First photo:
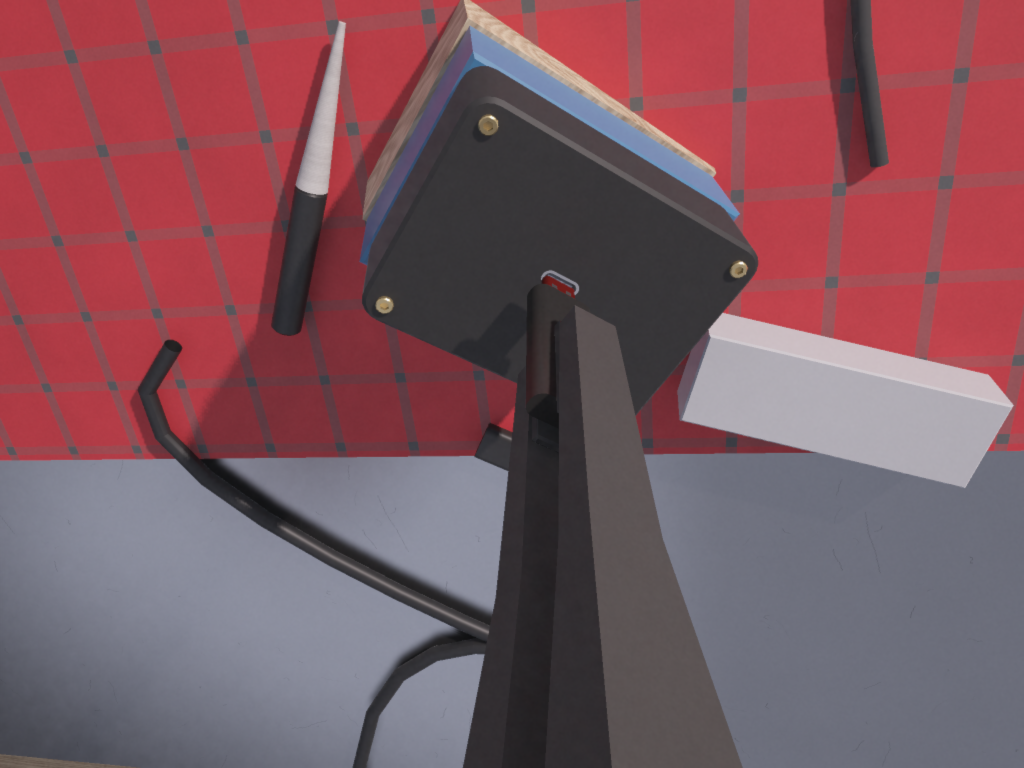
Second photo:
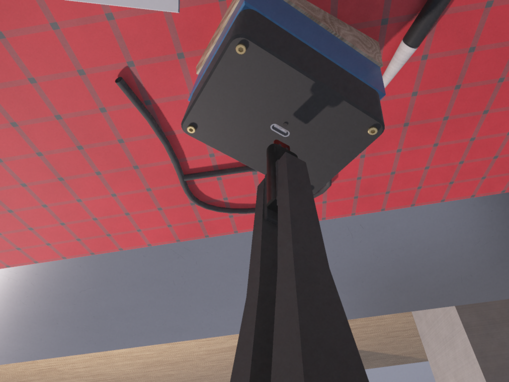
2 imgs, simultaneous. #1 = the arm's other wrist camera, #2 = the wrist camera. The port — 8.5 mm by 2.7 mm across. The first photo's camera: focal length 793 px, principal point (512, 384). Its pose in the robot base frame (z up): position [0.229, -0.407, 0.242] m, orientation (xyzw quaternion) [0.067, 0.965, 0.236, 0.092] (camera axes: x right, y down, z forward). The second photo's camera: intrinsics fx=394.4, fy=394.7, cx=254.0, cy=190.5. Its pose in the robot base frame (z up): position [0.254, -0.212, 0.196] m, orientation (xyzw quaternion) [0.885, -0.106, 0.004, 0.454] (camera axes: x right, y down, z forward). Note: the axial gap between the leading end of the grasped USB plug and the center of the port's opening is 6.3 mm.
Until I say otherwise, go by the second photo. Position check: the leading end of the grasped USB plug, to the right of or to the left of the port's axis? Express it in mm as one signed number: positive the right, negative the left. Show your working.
Tip at (281, 144), port at (280, 130)
Gap along the axis ≈ 6.3 mm
Pushed straight in, it lands at (282, 135)
Its miss has a component of 3.1 px to the right
Scale that way ≈ 2.17 px/mm
Offset = 3.1 / 2.17 = 1.4 mm
Final answer: 1.4
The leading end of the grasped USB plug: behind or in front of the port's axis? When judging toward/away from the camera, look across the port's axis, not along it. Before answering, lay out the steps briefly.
The second photo: tip at (281, 144), port at (280, 130)
The first photo: tip at (558, 285), port at (560, 283)
Let g be the gap along the axis, d the offset away from the second photo's camera, and s the offset to the right in the second photo
s ≈ 1.4 mm
In the second photo it looks 6.1 mm out along the axis: 0.61 g + 0.79 d - 0.01 s = 6.1
In the first photo it looks 0.3 mm out along the axis: 0.49 g - 0.83 d - 0.25 s = 0.3
Solving: g = 6.3 mm, d = 2.9 mm
Final answer: behind
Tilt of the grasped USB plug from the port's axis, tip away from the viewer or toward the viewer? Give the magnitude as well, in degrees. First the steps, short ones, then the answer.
Tip at (281, 144)
10 mm back along its center line: (282, 157)
If it were straight, that would be at (280, 159)
The difference has a component of 1.7 px toward the viewer
At about 1.73 px/mm, that's 1.7 / 1.73 = 1.0 mm
Its tail end leans asin(1.0 / 10) = 6° that way, so its tip points away from the viewer
Final answer: away, 6 degrees
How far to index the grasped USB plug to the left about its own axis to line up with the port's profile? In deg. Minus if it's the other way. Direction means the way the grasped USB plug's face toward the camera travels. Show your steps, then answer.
Across its tip, its midline runs from (274, 140) to (289, 148)
Matched to the port, that would run from (274, 140) to (289, 148)
So it's rolled about 0°
Final answer: 0
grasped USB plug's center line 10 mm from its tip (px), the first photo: (559, 311)
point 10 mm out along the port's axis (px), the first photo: (565, 305)
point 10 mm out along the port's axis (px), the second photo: (278, 144)
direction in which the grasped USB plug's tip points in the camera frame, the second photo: [0.02, -0.66, 0.75]
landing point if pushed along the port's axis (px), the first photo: (554, 272)
